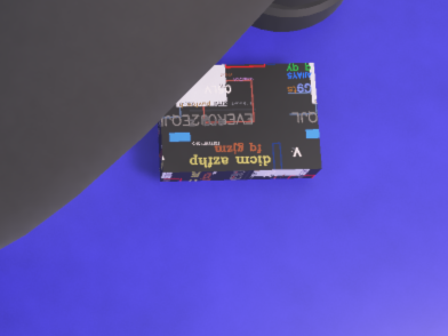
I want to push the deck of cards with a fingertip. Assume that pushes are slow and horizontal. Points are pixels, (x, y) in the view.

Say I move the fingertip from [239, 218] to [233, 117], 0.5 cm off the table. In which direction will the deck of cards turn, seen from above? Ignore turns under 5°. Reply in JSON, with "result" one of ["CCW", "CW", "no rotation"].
{"result": "no rotation"}
